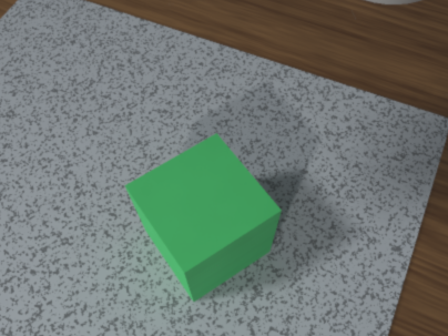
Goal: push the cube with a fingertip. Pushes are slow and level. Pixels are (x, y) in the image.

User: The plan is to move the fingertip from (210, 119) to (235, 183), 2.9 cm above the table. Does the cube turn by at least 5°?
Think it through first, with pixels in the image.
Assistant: In the image, it goes mostly down.
The center of mass is at (204, 222). Projected to the push's height, it's at (203, 215).
The push's line passes right of the center of mass.
Pushing down, right of the center of mass, turns it clockwise.
Answer: Yes.
